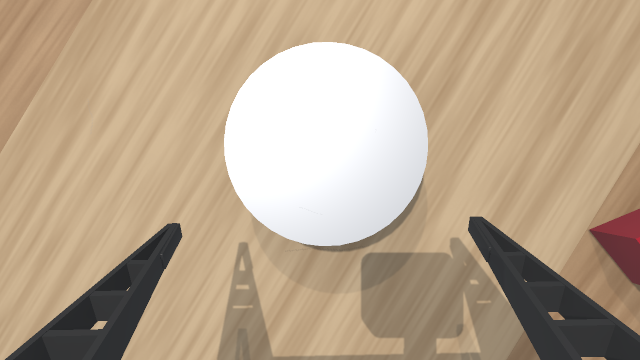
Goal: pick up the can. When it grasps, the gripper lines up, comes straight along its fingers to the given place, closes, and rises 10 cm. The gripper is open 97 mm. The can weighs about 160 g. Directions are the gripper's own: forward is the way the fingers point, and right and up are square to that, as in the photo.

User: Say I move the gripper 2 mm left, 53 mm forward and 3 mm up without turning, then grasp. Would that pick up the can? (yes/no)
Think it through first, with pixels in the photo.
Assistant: Open fingertips: (209, 159) and (426, 154)
Their height above the table: 22 mm
Way in: clear.
The fingers overlap it by 16 mm from their tips.
Width at the pads: 84 mm
Once gripped, the pads press on it about 5° from head-on.
Weight: about 160 g
Center of mass: (325, 147)
The pads can hold that.
Answer: yes

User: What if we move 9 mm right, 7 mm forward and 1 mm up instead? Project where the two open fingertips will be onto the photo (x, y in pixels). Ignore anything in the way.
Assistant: (211, 216) and (489, 209)
